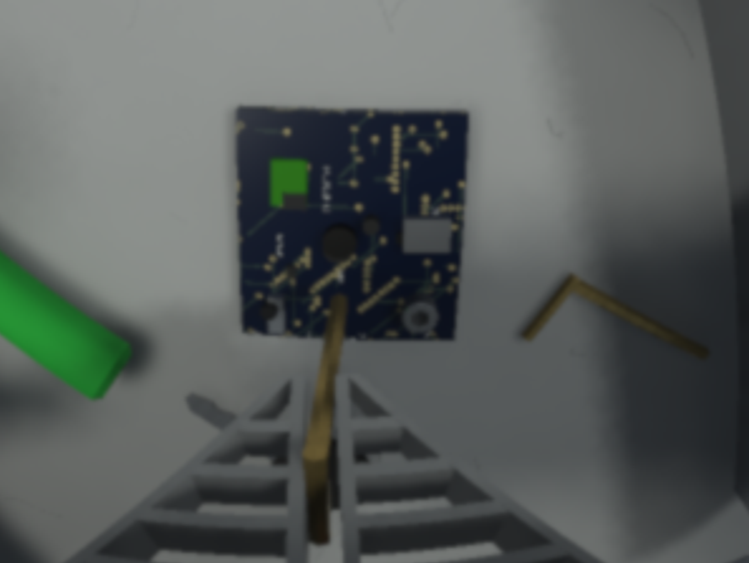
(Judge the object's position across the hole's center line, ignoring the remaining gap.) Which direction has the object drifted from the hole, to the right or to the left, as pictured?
It has drifted to the left.
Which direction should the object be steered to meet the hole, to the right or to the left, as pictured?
It should be steered to the right.
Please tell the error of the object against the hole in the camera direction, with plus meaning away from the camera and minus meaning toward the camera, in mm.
-8.8 mm
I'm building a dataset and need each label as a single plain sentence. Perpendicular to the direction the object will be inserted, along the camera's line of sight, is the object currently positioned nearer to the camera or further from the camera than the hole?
It is positioned nearer to the camera.
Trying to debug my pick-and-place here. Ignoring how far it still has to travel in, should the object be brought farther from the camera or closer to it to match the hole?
Farther
